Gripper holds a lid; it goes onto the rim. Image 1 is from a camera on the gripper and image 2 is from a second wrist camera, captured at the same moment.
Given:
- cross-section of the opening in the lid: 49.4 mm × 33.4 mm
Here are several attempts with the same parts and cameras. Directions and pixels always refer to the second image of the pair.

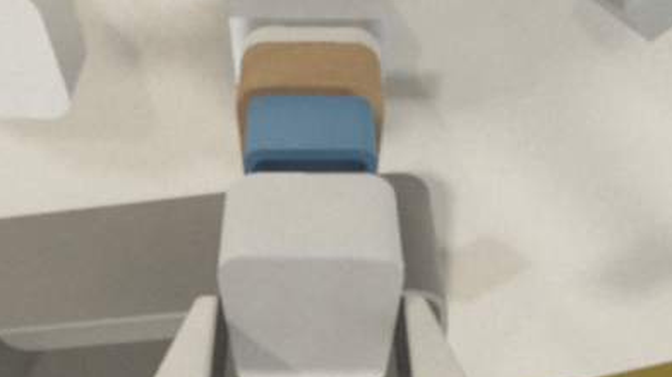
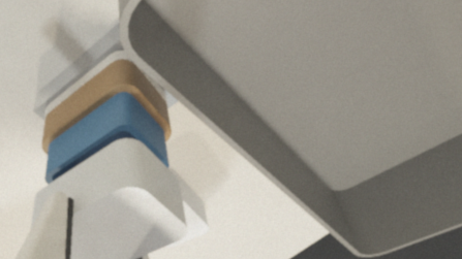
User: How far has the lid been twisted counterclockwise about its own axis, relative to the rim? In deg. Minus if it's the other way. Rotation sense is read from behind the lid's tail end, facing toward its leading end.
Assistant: 0
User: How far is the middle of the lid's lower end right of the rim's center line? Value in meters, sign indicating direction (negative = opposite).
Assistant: 0.0000
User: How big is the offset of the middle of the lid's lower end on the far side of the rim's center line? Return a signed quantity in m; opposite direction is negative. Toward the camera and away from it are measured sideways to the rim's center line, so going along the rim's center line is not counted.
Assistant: 0.0000

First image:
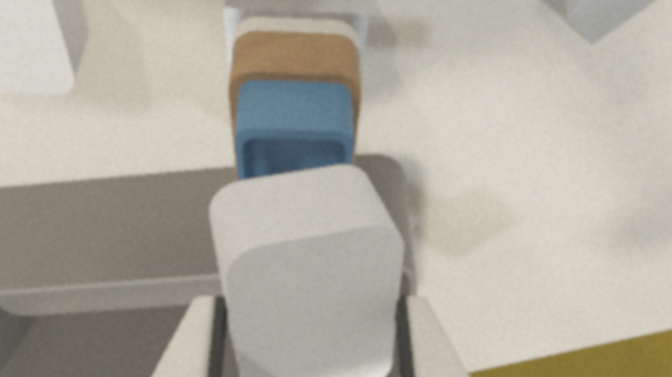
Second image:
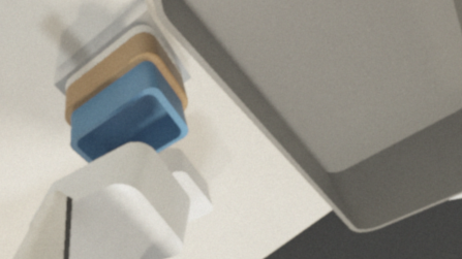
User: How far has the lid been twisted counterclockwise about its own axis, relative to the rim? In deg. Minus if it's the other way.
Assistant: 2
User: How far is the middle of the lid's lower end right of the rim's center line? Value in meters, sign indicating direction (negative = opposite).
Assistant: -0.0069
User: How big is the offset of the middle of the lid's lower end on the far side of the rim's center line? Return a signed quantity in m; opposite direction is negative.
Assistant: 0.0036

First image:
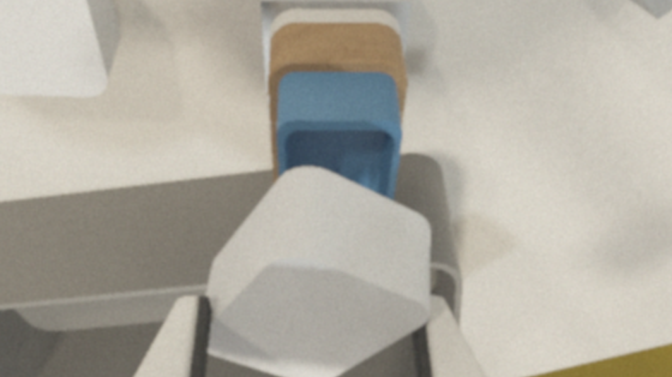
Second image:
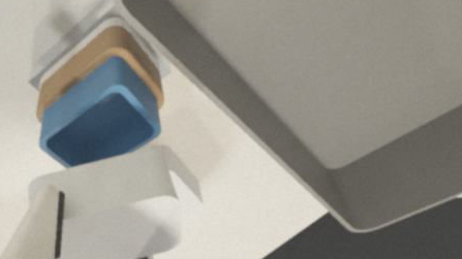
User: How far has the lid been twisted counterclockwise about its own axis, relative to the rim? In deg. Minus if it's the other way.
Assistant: -29
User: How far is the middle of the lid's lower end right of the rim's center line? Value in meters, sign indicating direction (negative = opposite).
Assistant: 0.0012
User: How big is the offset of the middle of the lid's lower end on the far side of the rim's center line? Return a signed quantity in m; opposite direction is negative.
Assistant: 0.0078

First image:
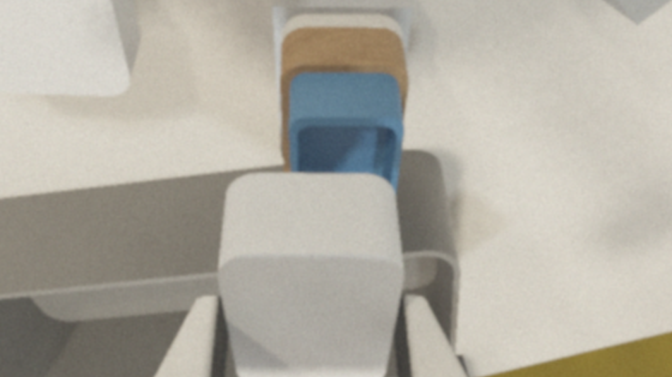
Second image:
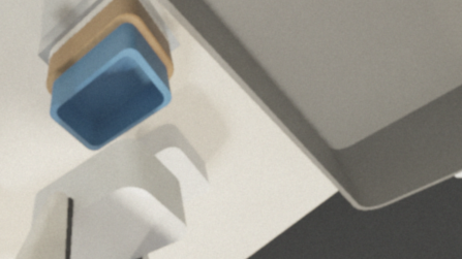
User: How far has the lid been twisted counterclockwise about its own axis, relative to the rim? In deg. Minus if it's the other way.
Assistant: 0
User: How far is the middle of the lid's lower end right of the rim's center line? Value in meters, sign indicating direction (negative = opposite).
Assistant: -0.0020
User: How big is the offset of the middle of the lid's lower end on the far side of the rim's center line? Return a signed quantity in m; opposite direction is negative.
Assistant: 0.0145
